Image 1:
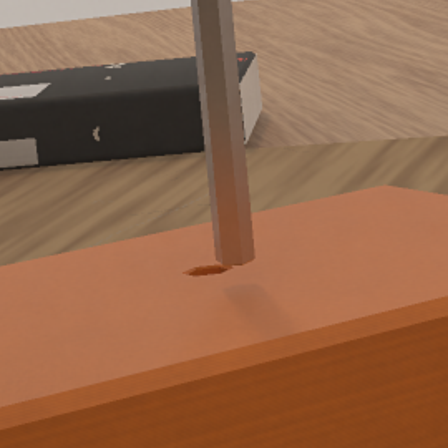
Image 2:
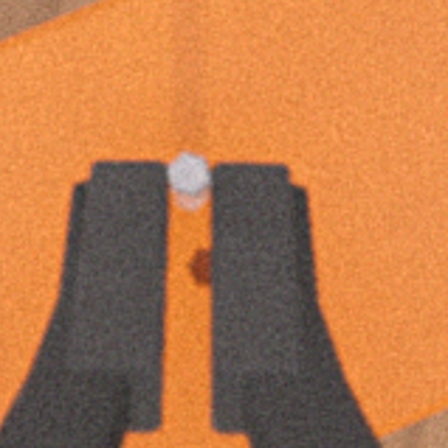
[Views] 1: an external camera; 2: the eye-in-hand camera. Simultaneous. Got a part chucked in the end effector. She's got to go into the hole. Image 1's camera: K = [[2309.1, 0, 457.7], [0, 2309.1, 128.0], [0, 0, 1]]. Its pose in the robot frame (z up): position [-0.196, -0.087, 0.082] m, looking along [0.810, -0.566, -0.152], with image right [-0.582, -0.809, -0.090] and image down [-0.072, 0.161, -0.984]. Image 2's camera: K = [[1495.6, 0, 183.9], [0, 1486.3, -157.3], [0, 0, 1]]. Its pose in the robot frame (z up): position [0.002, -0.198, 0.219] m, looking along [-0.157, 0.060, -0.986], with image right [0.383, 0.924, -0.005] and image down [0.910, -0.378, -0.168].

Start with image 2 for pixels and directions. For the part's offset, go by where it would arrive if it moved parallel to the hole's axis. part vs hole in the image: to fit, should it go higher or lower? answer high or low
low

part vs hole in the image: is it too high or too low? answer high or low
high

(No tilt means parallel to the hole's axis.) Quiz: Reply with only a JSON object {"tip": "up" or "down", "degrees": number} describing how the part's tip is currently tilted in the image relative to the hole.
{"tip": "down", "degrees": 6}

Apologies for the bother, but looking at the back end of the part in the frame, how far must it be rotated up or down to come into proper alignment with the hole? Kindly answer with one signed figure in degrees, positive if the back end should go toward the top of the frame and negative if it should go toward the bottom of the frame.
-6°

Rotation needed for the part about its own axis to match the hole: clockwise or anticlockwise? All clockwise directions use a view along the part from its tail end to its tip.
Anticlockwise
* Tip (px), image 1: (235, 261)
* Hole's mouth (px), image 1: (207, 270)
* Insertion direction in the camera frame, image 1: [0.09, 0.98, 0.15]
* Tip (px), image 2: (190, 193)
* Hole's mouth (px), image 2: (207, 267)
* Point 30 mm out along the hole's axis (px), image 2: (211, 301)
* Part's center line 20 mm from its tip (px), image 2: (190, 186)
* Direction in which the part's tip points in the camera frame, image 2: [0.01, 0.27, 0.96]
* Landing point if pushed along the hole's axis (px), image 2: (190, 192)
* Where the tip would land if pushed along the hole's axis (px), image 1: (238, 283)
